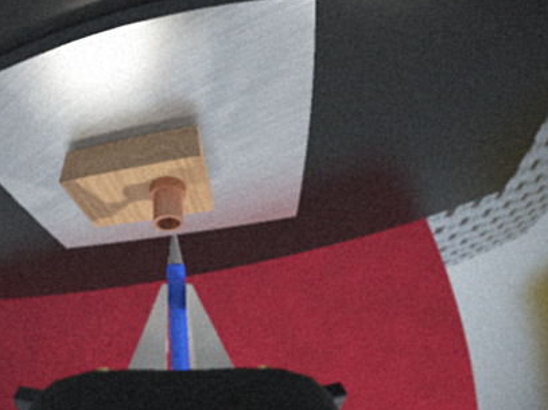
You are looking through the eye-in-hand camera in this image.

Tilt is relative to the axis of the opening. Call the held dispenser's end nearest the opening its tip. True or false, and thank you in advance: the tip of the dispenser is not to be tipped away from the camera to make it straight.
False
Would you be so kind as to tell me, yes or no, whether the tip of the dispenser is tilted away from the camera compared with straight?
No
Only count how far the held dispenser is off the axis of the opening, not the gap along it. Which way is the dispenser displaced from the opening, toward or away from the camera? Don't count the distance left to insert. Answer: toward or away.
away
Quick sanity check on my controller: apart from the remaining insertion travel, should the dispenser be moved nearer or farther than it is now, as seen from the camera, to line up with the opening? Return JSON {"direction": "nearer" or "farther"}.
{"direction": "nearer"}
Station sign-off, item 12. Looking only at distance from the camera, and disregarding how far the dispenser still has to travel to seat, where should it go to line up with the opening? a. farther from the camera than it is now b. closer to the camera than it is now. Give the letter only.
b
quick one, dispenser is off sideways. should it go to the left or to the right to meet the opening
to the left
